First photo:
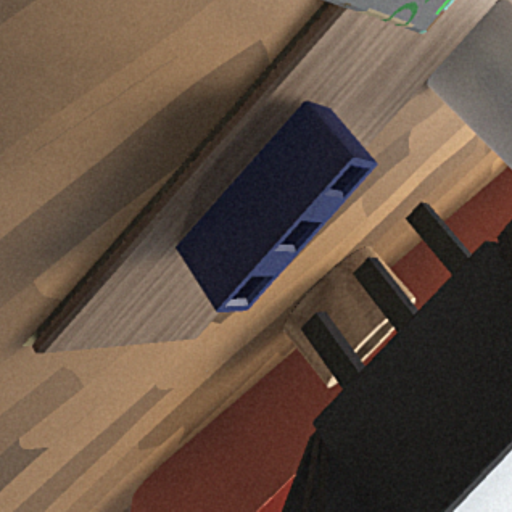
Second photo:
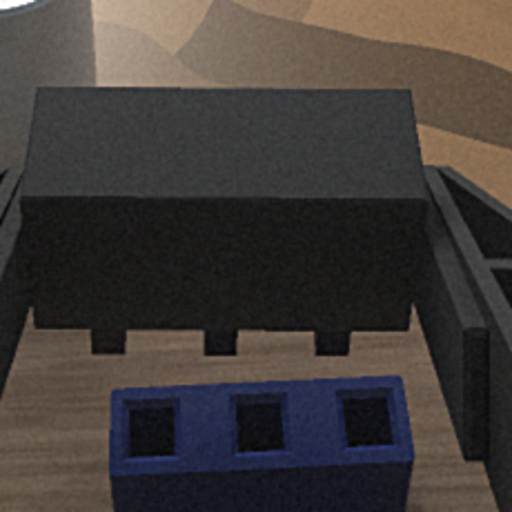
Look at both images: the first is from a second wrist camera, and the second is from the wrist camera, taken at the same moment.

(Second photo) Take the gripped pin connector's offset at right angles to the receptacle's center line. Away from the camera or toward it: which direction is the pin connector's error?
Away from the camera.

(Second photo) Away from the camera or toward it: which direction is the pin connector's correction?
Toward the camera.

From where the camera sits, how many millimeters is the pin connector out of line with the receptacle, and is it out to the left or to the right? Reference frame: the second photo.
4 mm, to the left

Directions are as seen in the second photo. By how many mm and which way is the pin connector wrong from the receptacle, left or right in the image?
4 mm left

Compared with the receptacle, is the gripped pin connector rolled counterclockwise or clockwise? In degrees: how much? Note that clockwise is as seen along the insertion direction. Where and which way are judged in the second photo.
clockwise, 3 deg

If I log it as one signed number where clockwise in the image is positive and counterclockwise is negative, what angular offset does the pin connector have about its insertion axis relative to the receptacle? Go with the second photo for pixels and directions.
3°

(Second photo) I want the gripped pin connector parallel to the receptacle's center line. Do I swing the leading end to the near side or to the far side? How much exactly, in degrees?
far side, 2 deg

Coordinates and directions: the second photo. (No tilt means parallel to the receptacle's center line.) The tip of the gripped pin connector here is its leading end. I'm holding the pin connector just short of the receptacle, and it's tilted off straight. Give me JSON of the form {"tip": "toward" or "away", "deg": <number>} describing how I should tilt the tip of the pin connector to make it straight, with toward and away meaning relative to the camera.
{"tip": "away", "deg": 2}
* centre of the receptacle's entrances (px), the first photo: [298, 236]
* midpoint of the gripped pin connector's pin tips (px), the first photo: [364, 265]
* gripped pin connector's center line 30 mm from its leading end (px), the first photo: [493, 432]
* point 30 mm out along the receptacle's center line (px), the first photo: [416, 395]
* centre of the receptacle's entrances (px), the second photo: [259, 423]
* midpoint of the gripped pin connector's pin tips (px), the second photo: [220, 339]
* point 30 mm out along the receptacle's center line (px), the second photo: [264, 270]
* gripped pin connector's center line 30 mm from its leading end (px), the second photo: [223, 160]
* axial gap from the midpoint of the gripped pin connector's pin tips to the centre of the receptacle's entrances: 10 mm
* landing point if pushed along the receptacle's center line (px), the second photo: [220, 386]
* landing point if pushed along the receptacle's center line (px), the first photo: [328, 218]
